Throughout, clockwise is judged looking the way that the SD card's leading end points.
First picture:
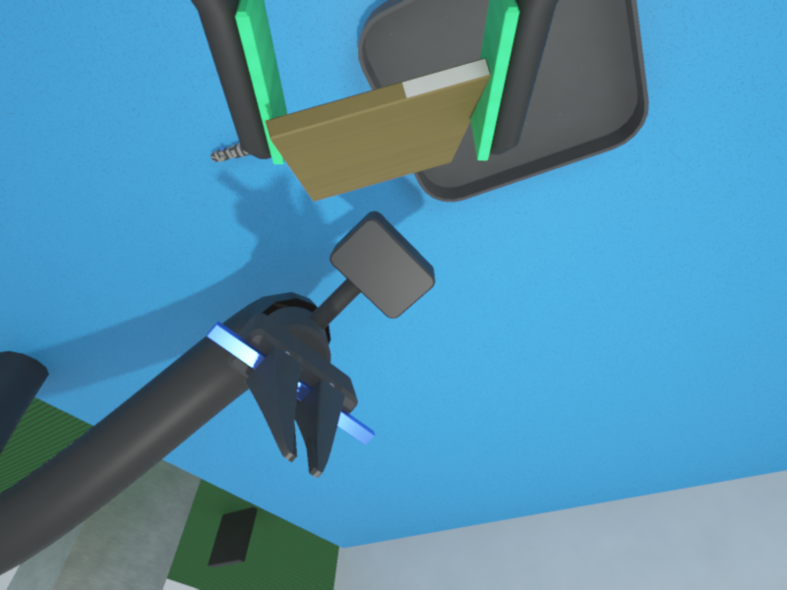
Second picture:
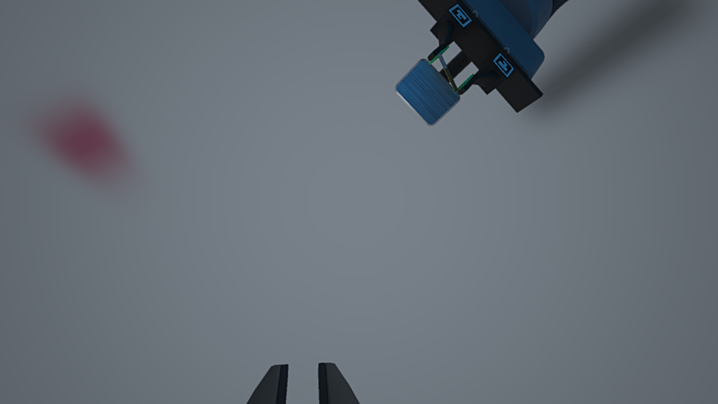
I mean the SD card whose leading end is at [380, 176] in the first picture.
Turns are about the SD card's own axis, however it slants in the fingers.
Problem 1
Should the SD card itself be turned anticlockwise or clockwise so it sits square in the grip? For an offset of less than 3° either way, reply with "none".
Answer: Clockwise
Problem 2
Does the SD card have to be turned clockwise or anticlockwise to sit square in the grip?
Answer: Clockwise
